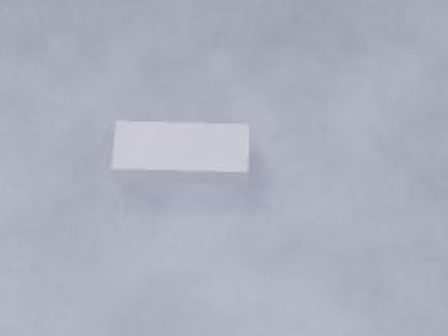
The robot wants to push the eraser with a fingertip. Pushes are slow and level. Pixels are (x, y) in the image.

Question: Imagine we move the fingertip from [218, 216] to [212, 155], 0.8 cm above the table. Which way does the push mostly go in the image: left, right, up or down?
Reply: up

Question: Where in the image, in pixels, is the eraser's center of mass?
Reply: [181, 152]

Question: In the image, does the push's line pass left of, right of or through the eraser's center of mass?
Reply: Right of it

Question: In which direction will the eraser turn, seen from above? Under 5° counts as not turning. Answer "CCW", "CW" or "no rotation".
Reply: CCW
